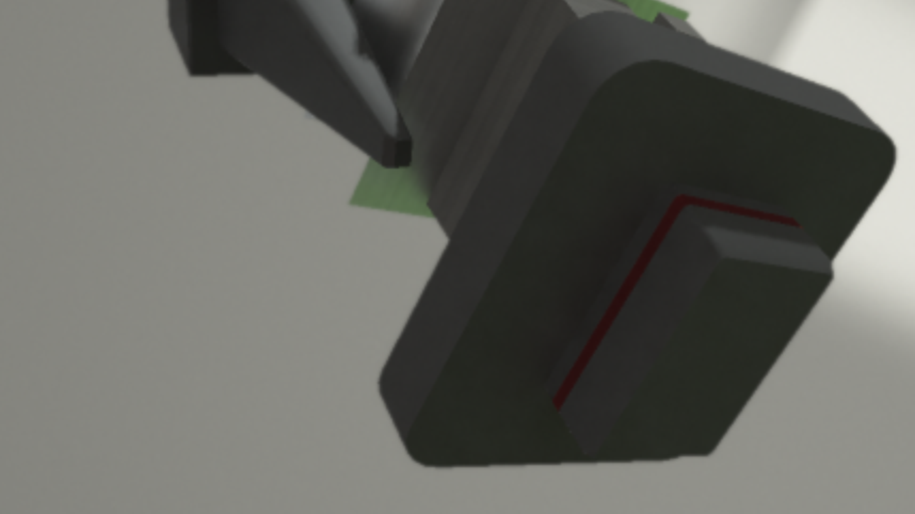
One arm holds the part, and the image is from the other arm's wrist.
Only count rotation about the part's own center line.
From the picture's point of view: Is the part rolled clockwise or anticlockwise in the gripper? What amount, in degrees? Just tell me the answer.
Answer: clockwise, 18°

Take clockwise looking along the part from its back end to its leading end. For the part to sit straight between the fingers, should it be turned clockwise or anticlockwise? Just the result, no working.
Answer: clockwise

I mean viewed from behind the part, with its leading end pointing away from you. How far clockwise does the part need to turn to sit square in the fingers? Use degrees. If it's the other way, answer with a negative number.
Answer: 18

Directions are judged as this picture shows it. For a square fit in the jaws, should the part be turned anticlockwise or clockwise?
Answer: anticlockwise
